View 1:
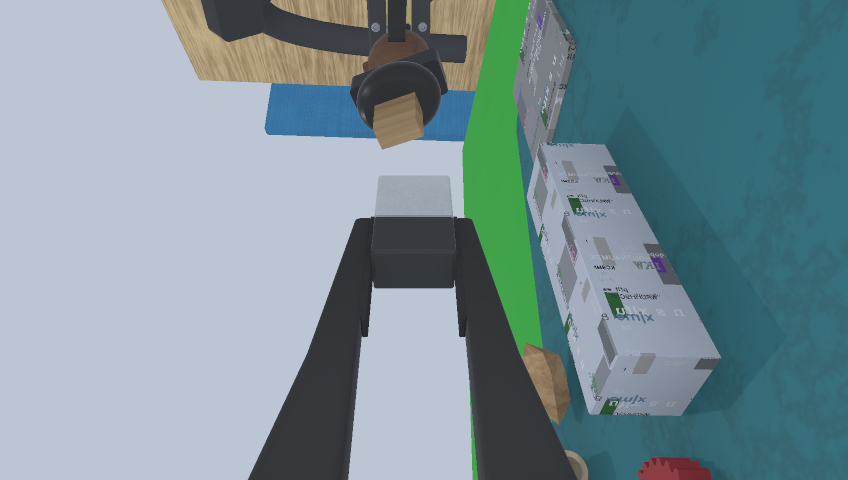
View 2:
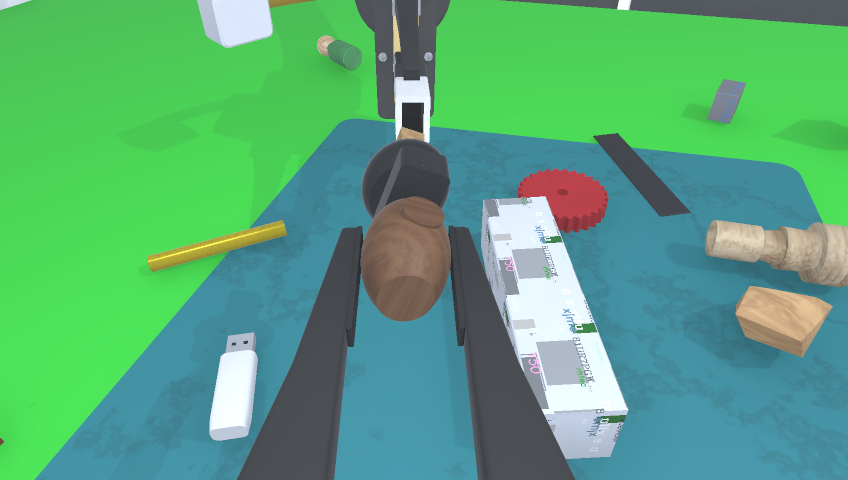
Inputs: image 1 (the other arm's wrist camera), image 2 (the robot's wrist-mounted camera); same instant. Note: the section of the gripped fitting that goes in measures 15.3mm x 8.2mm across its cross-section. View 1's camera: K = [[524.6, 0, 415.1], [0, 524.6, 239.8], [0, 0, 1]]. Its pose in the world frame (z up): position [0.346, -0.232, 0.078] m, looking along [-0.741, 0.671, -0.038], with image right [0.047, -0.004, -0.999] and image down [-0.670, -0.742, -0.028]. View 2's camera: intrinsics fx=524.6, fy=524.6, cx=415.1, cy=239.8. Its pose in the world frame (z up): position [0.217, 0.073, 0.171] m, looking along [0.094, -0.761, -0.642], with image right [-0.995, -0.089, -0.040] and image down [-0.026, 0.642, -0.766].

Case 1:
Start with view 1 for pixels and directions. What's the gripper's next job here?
Turn the gripped fitting 20° anticlockwise, as seen from its rear end. Move the gripped fitting 0.0054 m to the right and 0.0036 m away from the viewer. Then slide it straight in.
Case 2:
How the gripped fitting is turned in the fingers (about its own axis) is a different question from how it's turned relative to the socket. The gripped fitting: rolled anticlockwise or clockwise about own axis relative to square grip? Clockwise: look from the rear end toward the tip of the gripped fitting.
Clockwise
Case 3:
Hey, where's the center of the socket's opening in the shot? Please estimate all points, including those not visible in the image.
(414, 194)
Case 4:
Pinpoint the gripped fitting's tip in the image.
(398, 133)
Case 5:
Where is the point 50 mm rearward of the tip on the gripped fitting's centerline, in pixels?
(399, 70)
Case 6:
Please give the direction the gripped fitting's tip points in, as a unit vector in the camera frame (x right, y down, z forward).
[0.02, 0.67, -0.74]
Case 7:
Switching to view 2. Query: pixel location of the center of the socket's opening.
(412, 120)
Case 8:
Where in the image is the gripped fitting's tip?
(405, 147)
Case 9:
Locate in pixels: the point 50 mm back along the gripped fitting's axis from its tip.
(405, 238)
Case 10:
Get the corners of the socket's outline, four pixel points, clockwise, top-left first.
(401, 102), (423, 102), (423, 138), (402, 138)
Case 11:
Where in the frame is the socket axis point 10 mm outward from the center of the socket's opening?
(413, 133)
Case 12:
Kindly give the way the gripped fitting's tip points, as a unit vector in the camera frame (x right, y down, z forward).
[-0.02, -0.63, 0.77]
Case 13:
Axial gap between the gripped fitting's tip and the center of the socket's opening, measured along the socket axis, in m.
0.0300 m
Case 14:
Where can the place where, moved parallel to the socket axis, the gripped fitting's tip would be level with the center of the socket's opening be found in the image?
(403, 108)
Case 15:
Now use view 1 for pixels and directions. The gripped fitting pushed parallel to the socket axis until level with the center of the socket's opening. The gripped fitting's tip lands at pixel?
(395, 184)
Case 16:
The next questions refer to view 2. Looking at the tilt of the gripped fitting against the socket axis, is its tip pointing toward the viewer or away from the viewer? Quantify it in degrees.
Away, 1°
